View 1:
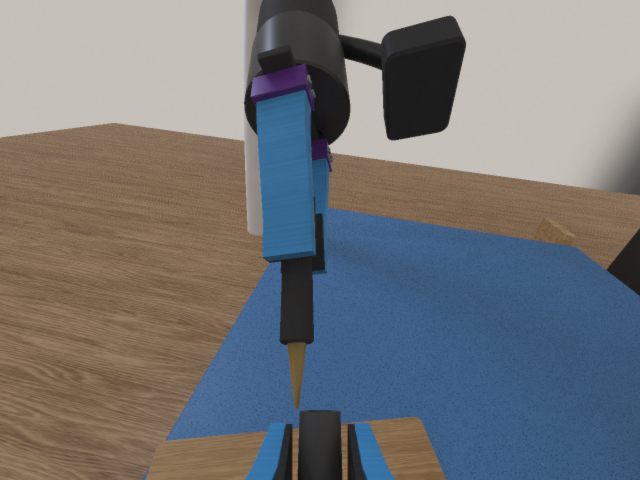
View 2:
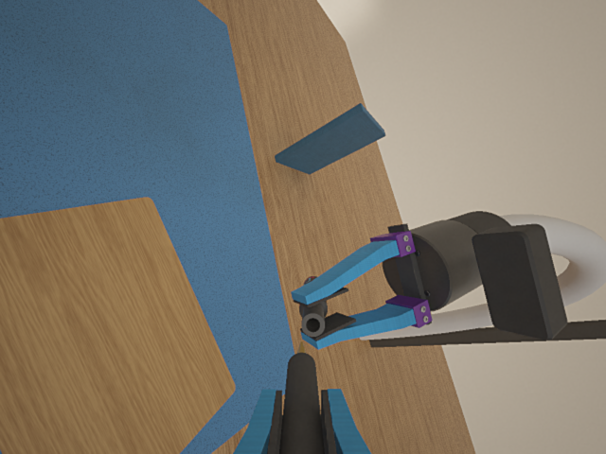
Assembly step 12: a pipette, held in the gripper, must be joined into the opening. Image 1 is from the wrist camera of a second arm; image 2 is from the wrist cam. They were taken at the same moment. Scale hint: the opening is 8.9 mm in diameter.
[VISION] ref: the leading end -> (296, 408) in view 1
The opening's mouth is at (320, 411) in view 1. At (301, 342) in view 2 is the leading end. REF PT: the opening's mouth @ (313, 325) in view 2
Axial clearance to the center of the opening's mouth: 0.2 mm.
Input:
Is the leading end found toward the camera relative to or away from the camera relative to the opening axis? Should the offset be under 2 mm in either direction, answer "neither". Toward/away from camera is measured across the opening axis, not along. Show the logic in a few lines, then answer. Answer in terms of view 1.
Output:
View 1: leading end at (296, 408), opening at (320, 411)
View 2: leading end at (301, 342), opening at (313, 325)
Let g be the gap along the axis, d the offset away from view 1's camera, and s the offset to the right in view 1
s ≈ -8.7 mm
In view 1 it looks 0.8 mm out along the axis: 1.0 g + 0.06 d = 0.8
In view 2 it looks -6.9 mm across the axis (right is positive): -0.96 d - 0.29 s = -6.9
Solving: g = 0.2 mm, d = 9.8 mm
So: away
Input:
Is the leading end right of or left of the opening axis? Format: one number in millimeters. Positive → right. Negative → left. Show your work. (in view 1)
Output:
Leading end at (296, 408), opening at (320, 411)
Gap along the axis ≈ 0.2 mm
Pushed straight in, it lands at (296, 409)
Its miss has a component of 23.4 px left
Scale that way ≈ 2.69 px/mm
Offset = 23.4 / 2.69 = 8.7 mm
So: -8.7
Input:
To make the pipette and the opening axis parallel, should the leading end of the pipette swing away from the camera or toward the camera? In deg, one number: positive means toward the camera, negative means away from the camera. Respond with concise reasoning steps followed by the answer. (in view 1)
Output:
Leading end at (296, 408)
50 mm back along its center line: (297, 284)
If it were straight, that would be at (301, 285)
The difference has a component of 1.7 px toward the camera
At about 0.72 px/mm, that's 1.7 / 0.72 = 2.4 mm
Its tail end leans asin(2.4 / 50) = 3° that way, so its leading end points away from the camera
So: 3
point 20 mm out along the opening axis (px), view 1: (320, 350)
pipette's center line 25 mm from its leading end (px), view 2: (301, 366)
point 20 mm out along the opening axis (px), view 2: (312, 340)
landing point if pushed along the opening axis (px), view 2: (301, 342)
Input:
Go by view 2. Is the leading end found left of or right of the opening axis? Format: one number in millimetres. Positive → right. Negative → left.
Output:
-6.3
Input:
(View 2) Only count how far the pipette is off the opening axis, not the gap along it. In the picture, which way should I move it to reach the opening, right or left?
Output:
right
